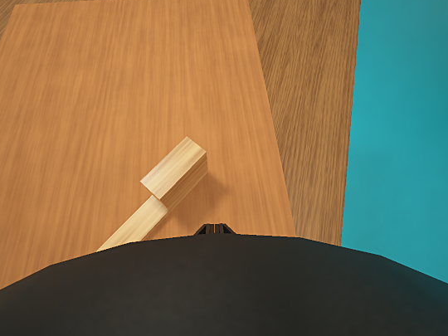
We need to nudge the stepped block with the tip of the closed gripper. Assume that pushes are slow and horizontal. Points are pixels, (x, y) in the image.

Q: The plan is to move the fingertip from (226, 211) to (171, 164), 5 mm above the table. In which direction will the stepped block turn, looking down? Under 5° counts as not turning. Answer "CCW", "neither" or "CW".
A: CCW
